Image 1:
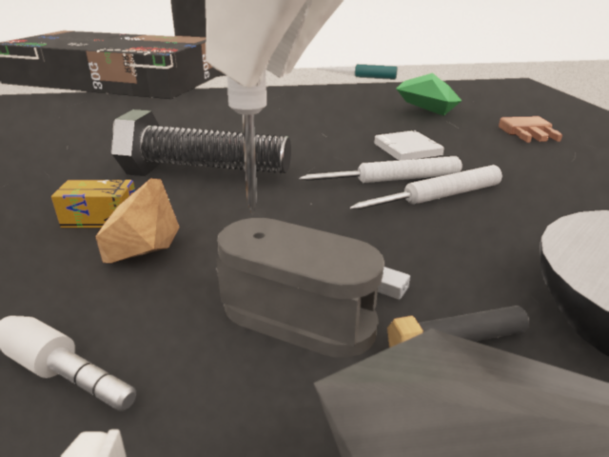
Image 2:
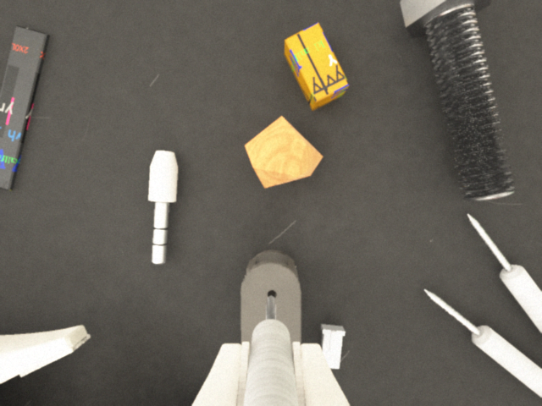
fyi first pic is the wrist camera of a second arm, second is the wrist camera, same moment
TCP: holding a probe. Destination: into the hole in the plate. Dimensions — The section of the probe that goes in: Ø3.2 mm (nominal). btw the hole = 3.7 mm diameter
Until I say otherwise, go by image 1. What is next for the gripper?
Shift the probe 1.7 mm right and 0.8 mm closer to the camera. Then slide it straight in.
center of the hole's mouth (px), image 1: x=259, y=235
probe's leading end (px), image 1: x=252, y=215
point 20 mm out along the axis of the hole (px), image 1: x=255, y=178
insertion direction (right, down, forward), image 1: [0.00, 0.86, 0.51]
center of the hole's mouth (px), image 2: x=271, y=294
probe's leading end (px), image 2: x=270, y=295
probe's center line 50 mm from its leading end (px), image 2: x=270, y=369
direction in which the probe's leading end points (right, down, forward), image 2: [0.00, -0.05, 1.00]
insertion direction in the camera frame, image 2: [0.03, -0.04, 1.00]
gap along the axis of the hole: 7.2 mm
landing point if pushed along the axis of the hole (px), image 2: x=271, y=290
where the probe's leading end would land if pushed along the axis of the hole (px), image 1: x=253, y=234
